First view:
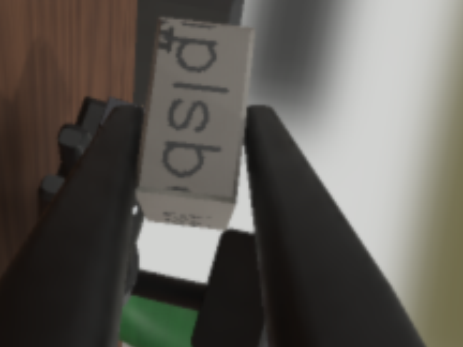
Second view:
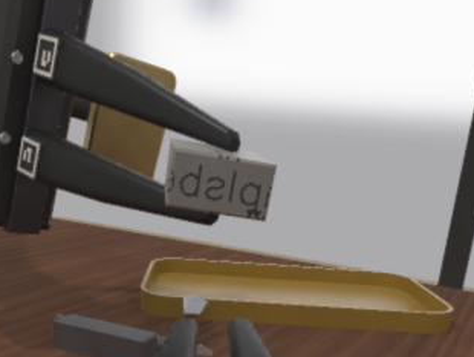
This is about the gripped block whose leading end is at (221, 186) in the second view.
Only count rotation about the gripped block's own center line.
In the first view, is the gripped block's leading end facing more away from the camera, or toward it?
away

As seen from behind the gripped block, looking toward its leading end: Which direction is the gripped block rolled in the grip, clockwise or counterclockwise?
clockwise

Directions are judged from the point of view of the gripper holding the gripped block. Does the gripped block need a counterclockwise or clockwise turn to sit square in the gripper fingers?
counterclockwise

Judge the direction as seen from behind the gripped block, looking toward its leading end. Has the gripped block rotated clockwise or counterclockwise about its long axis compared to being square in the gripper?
clockwise
